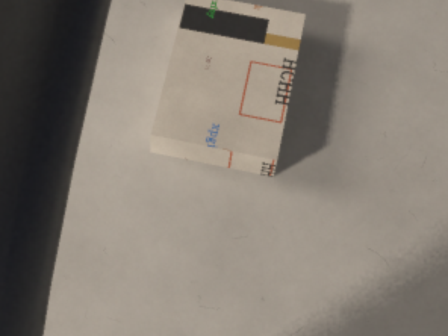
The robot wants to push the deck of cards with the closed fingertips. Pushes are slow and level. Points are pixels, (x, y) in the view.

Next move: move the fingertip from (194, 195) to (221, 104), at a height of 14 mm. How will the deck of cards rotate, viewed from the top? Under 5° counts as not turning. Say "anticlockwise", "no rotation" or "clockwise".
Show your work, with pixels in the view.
In the view, it goes mostly up.
The center of mass is at (229, 82).
The push's line passes through the center of mass.
Pushing up, through the center of mass, slides it with almost no turn.
Answer: no rotation
